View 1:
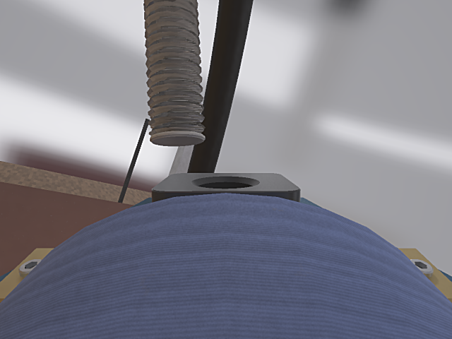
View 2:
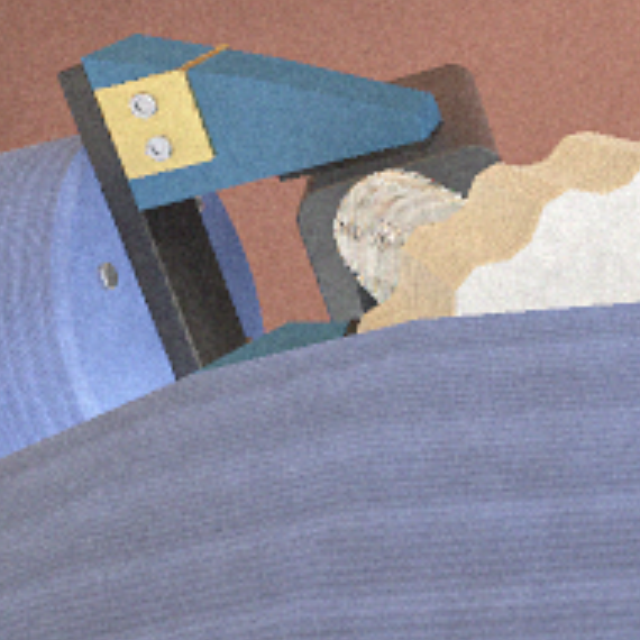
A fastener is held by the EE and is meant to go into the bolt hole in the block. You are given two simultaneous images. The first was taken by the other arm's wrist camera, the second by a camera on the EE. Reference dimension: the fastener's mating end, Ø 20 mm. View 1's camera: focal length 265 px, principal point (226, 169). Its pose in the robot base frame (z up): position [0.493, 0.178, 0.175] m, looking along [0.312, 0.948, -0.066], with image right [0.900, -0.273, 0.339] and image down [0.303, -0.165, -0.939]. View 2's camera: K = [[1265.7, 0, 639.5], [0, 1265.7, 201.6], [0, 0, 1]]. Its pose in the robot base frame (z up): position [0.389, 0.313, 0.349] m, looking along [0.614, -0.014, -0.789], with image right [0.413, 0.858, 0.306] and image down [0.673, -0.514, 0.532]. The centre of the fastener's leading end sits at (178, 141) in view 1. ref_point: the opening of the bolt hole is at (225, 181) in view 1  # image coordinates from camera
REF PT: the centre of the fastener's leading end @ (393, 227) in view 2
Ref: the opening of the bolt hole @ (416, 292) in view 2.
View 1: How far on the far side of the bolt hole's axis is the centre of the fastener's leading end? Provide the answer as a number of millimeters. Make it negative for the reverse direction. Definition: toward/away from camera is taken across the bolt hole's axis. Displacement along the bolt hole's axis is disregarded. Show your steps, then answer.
View 1: tip at (178, 141), bolt hole at (225, 181)
View 2: tip at (393, 227), bolt hole at (416, 292)
Let g be the gap along the axis, d the offset away from view 1's camera, and s the offset to the right in view 1
s ≈ -16.5 mm
In view 1 it looks 14.1 mm out along the axis: 0.98 g + 0.18 d + 0.02 s = 14.1
In view 2 it looks -3.5 mm across the axis (right is positive): 0.94 d + 0.35 s = -3.5
Solving: g = 14.3 mm, d = 2.4 mm
Answer: +2.4
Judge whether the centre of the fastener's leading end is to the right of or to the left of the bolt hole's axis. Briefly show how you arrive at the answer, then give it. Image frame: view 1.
Tip at (178, 141), bolt hole at (225, 181)
Gap along the axis ≈ 14.1 mm
Pushed straight in, it lands at (179, 181)
Its miss has a component of 46.3 px left
Scale that way ≈ 2.8 px/mm
Offset = 46.3 / 2.8 = 16.5 mm
Answer: left
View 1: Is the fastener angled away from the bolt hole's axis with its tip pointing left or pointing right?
right
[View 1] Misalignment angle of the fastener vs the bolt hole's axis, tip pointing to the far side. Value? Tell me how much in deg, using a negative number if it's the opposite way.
-13
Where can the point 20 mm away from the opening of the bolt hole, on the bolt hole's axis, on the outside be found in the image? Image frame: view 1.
(225, 124)
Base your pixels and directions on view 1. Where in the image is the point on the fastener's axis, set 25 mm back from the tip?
(174, 73)
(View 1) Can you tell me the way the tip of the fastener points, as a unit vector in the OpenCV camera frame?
[0.06, 0.99, -0.08]
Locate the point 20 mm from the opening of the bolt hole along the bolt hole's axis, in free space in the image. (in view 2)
(417, 331)
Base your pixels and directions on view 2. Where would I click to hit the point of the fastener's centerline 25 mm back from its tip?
(424, 251)
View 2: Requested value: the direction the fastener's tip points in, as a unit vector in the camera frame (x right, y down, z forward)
[-0.36, -0.12, 0.92]
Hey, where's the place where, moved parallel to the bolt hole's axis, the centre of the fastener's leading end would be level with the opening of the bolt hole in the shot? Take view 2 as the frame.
(393, 205)
